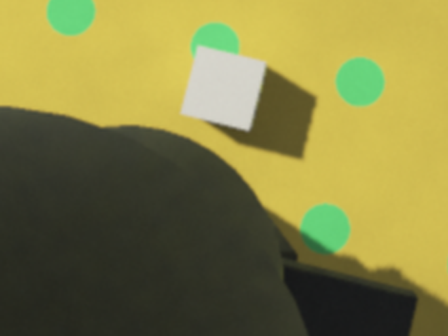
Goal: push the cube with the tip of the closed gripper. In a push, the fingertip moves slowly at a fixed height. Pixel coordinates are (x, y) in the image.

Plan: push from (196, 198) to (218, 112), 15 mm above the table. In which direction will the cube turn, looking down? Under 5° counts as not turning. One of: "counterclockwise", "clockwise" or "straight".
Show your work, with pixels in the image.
In the image, it goes mostly up.
The center of mass is at (226, 88).
The push's line passes through the center of mass.
Pushing up, through the center of mass, slides it with almost no turn.
Answer: straight
